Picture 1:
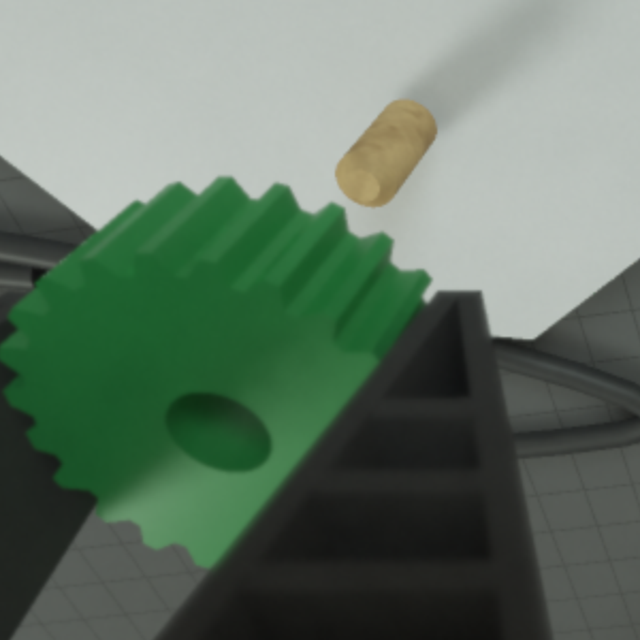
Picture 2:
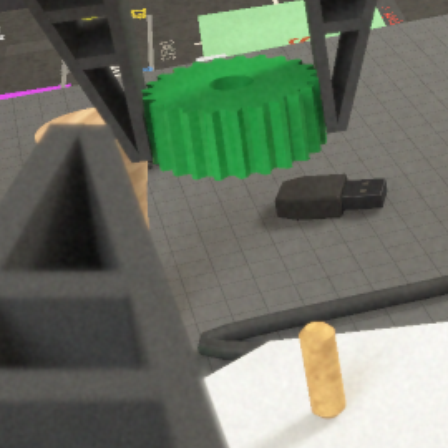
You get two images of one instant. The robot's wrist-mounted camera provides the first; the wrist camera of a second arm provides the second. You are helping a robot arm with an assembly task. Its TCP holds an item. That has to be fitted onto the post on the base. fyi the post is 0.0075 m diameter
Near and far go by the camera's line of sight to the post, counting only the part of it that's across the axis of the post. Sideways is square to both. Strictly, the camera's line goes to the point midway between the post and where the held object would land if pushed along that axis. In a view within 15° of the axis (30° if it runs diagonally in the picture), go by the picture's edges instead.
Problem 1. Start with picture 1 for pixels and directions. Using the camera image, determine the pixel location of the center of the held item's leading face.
[285, 346]
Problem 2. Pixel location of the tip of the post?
[361, 185]
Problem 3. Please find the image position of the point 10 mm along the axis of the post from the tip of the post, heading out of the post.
[333, 221]
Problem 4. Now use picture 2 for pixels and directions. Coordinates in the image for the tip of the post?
[315, 326]
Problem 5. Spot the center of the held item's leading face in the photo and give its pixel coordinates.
[240, 146]
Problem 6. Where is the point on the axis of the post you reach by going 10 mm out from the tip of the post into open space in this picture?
[308, 284]
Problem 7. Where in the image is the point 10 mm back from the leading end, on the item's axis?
[233, 97]
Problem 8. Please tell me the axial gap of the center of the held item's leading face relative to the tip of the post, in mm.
43.5 mm
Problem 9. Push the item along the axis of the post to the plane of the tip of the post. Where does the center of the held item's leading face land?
[275, 343]
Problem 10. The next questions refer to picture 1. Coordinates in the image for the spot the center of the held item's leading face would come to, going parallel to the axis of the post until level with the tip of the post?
[424, 154]
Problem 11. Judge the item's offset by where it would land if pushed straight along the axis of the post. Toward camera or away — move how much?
8.9 mm away from the camera.
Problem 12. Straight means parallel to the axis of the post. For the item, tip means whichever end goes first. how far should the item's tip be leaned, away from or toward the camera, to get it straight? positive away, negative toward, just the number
+2°
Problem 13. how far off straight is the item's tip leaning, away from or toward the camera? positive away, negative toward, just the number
-2°
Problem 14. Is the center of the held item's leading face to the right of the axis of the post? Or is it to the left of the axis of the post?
Right
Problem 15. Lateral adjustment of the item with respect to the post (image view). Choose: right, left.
Left
